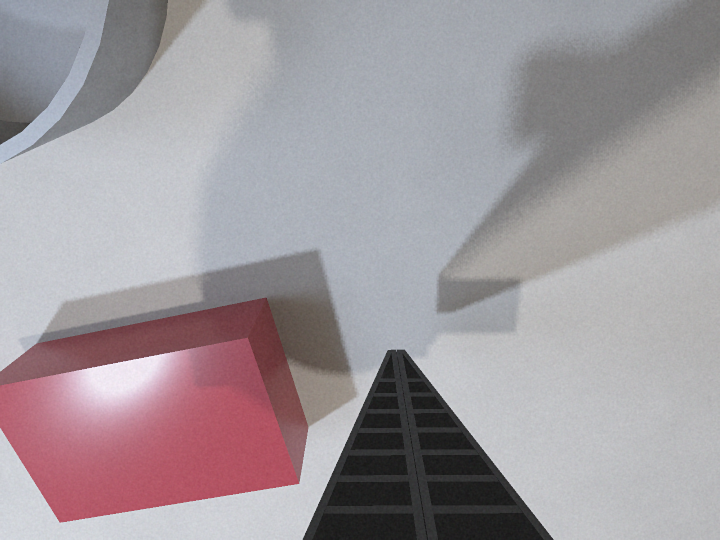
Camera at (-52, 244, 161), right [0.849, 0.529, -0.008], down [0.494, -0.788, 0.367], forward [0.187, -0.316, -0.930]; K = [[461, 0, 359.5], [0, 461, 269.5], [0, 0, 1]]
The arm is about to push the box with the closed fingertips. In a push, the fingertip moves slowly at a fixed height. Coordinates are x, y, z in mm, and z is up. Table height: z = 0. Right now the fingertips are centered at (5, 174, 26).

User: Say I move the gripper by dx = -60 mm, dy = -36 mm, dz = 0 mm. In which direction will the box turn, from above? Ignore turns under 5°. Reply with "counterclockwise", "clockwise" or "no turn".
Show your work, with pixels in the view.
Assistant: The push goes from (395, 369) to (192, 365).
In the view, it goes mostly left.
The center of mass is at (162, 410). Projected to the push's height, it's at (150, 430).
The push's line passes above the center of mass.
Pushing left, above the center of mass, turns it counterclockwise.
Answer: counterclockwise
